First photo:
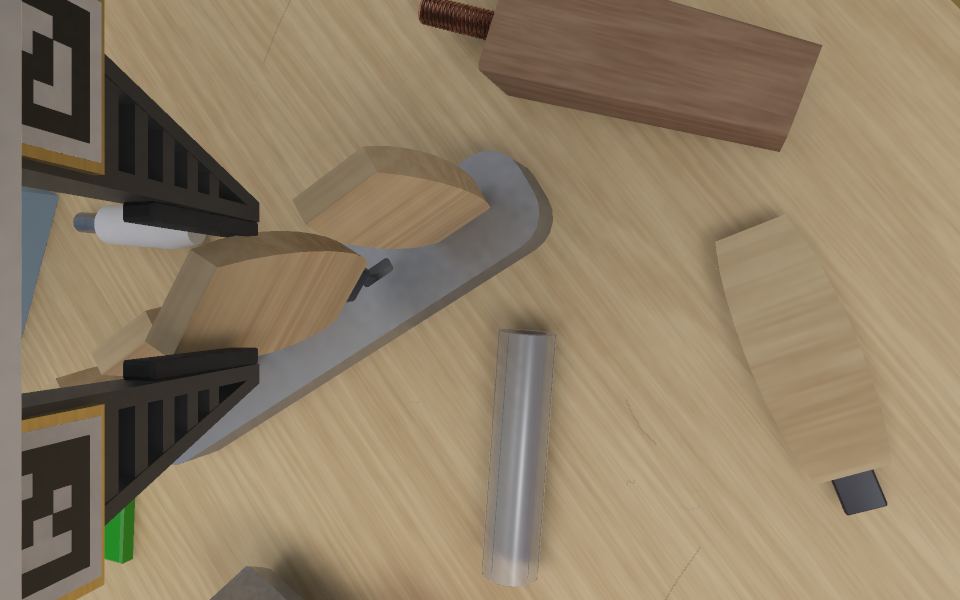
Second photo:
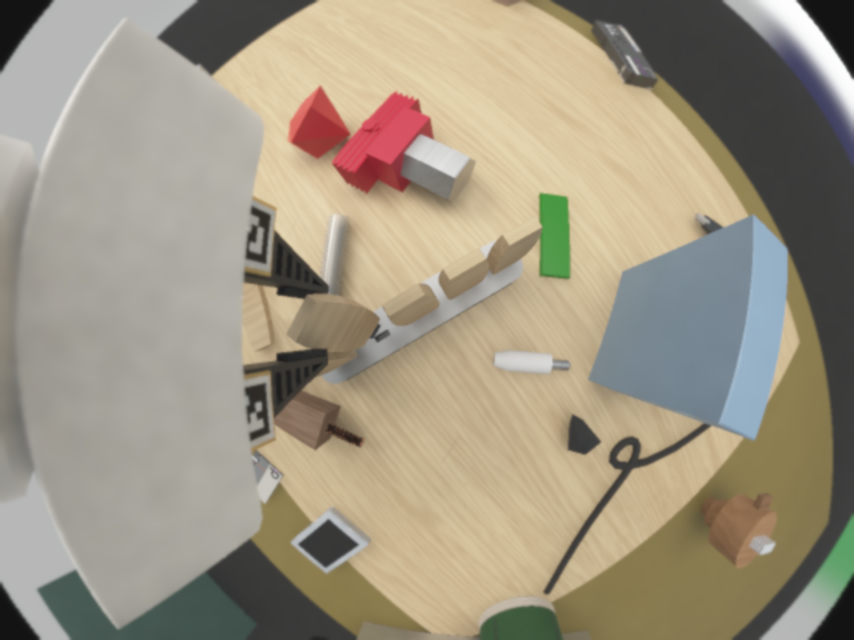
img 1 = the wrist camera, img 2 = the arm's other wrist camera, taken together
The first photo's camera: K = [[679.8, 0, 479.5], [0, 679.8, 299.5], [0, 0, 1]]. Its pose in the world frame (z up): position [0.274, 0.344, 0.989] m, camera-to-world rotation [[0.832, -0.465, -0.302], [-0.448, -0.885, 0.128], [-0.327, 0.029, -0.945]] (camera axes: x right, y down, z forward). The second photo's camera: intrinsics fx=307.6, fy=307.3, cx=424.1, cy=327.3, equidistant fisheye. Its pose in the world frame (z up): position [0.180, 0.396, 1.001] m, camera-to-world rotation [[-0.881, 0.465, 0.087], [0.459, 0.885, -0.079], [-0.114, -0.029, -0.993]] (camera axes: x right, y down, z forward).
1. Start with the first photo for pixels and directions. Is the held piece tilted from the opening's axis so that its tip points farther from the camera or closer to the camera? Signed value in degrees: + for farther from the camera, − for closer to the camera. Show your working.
If it were straight, the held piece would be seen about 29° from end-on
It's seen about 23° from end-on
Its tail end leans 29 - 23 = 6° closer to the camera, so its tip points farther from the camera
So: 6
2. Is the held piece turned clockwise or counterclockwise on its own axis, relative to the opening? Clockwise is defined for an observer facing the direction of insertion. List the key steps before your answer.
Across its tip, its midline runs from (349, 298) to (366, 267)
Matched to the opening, that would run from (343, 292) to (372, 273)
So it's rolled about 27° counterclockwise
So: Counterclockwise
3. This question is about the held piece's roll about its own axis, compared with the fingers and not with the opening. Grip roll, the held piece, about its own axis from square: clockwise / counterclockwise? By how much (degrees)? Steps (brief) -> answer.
Across its tip, its midline runs from (349, 298) to (366, 267)
Square in the fingers, that would run from (358, 301) to (357, 265)
So it's rolled about 32° clockwise
So: Clockwise, 32°
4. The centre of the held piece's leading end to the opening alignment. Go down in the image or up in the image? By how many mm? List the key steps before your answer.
Tip at (357, 283), opening at (376, 272)
Gap along the axis ≈ 9.8 mm
Pushed straight in, it lands at (380, 283)
Its miss has a component of 10.4 px down in the image
Scale that way ≈ 4.6 px/mm
Offset = 10.4 / 4.6 = 2.3 mm
So: Up, 2.3 mm
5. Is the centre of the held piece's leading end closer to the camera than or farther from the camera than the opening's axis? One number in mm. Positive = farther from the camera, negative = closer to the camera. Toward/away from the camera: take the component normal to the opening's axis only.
-0.9
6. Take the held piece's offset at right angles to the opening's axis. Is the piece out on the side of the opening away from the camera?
No
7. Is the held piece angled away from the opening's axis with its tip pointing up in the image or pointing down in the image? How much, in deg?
Up, 2°
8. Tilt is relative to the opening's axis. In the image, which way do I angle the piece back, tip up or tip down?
Tip down
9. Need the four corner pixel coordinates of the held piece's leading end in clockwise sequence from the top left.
(361, 264), (371, 271), (354, 302), (344, 295)
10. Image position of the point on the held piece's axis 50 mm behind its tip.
(211, 301)
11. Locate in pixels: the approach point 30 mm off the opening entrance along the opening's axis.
(296, 271)
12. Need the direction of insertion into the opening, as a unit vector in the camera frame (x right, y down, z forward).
[0.33, -0.03, 0.94]
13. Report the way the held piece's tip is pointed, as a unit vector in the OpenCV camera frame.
[0.21, -0.07, 0.97]
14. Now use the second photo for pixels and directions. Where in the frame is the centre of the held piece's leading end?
(375, 330)
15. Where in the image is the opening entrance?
(382, 335)
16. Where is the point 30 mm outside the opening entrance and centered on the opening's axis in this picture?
(363, 335)
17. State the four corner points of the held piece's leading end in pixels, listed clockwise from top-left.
(377, 322), (381, 325), (373, 339), (368, 336)
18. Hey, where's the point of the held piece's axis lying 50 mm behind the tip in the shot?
(313, 320)
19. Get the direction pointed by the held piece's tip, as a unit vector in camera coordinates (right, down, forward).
[0.23, 0.07, 0.97]
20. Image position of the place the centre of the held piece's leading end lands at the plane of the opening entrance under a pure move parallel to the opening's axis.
(380, 331)
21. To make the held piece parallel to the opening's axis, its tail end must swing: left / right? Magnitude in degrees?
Right, 7°
